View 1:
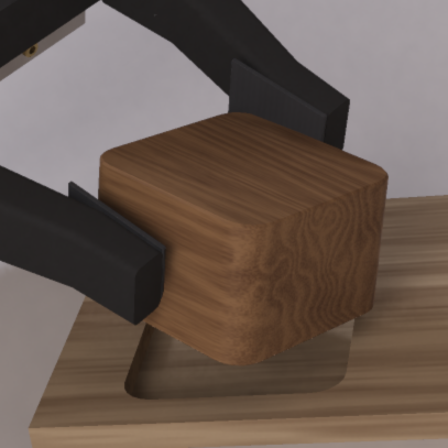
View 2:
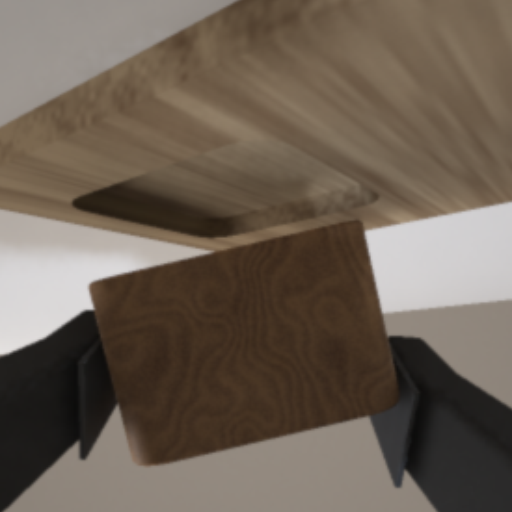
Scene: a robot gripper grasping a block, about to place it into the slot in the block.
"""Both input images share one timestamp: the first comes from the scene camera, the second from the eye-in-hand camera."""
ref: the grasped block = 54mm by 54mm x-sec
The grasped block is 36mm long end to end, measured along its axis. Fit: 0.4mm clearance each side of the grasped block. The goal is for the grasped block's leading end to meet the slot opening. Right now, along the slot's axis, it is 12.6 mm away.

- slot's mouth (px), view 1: x=244, y=336
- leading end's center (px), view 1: x=233, y=297
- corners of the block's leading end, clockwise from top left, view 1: x=83, y=288, x=230, y=232, x=383, y=305, x=237, y=372
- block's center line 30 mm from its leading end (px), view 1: x=242, y=186
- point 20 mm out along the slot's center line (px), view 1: x=233, y=267
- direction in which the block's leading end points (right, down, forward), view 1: [-0.07, 0.93, 0.37]
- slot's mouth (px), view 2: x=231, y=202
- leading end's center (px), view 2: x=226, y=257
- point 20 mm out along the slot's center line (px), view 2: x=236, y=289
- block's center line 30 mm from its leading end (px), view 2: x=256, y=383
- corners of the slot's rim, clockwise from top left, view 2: x=55, y=204, x=266, y=131, x=390, y=200, x=213, y=240
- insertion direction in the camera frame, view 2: [-0.06, -1.00, 0.07]
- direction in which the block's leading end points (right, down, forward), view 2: [-0.23, -0.97, -0.07]
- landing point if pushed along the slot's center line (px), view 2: x=223, y=203
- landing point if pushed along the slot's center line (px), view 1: x=240, y=340
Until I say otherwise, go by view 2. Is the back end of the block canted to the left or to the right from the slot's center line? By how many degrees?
right, 10 degrees
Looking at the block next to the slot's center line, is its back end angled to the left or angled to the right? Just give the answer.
right
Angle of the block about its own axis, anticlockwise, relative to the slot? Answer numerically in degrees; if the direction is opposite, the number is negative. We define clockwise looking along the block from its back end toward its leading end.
-35
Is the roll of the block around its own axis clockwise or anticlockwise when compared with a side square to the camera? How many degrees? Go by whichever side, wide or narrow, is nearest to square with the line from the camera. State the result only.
0 degrees
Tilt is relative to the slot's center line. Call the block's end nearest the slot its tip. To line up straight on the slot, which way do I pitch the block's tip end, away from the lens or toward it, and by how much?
Away from the lens, 8°
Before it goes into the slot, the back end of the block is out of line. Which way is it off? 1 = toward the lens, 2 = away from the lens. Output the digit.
2
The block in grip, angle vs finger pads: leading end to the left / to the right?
left
